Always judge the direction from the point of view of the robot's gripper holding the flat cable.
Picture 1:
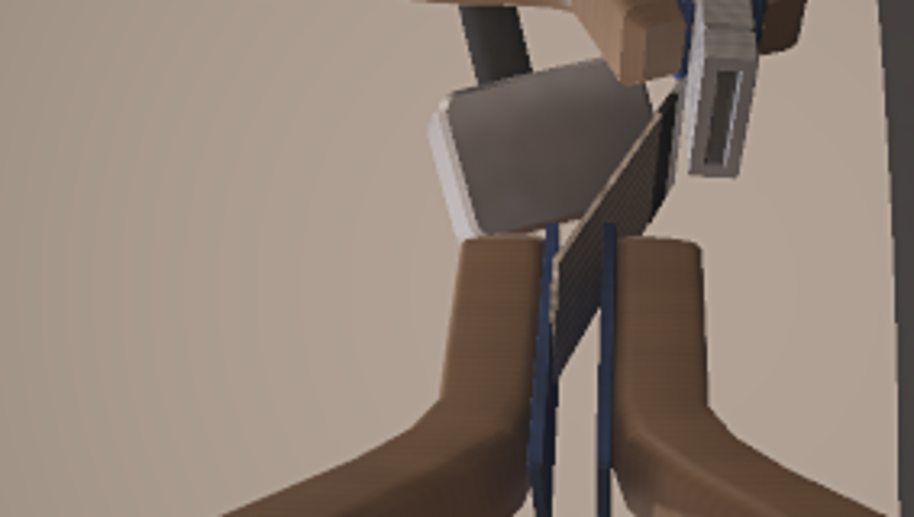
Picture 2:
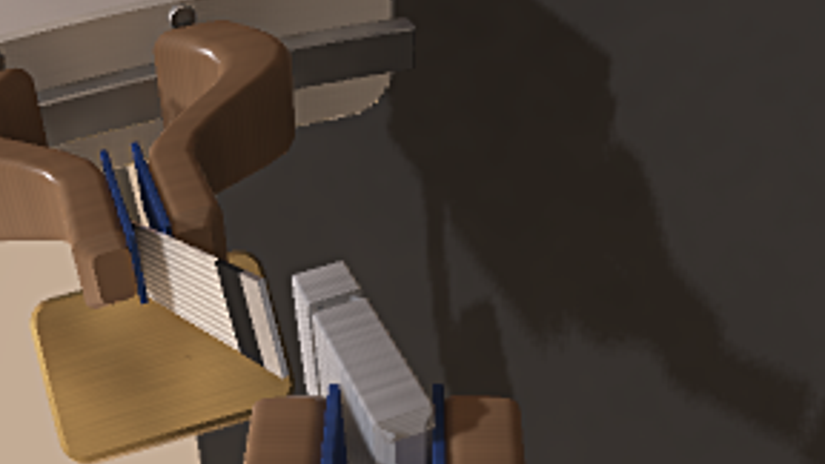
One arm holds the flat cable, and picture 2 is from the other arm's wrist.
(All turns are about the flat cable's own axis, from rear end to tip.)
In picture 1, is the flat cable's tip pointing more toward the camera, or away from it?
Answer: away

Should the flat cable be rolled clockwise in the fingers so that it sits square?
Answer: no
